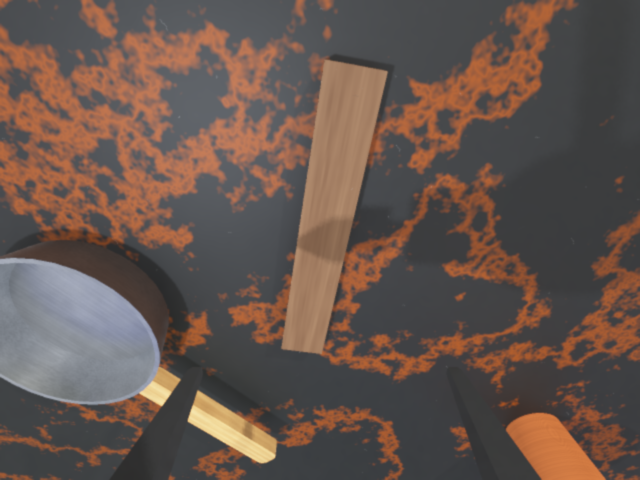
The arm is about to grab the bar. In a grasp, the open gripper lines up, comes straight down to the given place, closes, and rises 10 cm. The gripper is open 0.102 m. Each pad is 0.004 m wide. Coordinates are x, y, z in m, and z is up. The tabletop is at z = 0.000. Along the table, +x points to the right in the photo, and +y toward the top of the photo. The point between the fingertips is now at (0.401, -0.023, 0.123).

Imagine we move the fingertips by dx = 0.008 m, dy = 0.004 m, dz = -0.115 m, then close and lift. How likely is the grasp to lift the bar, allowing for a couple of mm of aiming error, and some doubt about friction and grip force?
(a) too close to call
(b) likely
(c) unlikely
b

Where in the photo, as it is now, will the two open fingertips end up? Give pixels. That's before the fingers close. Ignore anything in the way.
(263, 233) and (406, 232)

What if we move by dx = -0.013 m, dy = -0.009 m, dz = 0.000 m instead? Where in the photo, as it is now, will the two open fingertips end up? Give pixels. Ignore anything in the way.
(175, 384) and (411, 385)

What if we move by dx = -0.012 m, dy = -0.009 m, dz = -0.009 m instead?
(185, 366) and (410, 366)

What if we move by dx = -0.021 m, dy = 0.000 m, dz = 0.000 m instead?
(152, 369) and (396, 369)

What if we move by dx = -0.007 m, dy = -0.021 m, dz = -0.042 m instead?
(219, 333) and (402, 332)

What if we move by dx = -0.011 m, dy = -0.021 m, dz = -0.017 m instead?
(199, 371) and (406, 371)

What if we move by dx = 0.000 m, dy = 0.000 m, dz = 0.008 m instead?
(196, 386) and (453, 387)

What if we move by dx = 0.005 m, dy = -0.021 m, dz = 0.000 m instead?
(222, 402) and (450, 402)

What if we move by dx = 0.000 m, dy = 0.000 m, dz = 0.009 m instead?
(195, 389) and (454, 390)
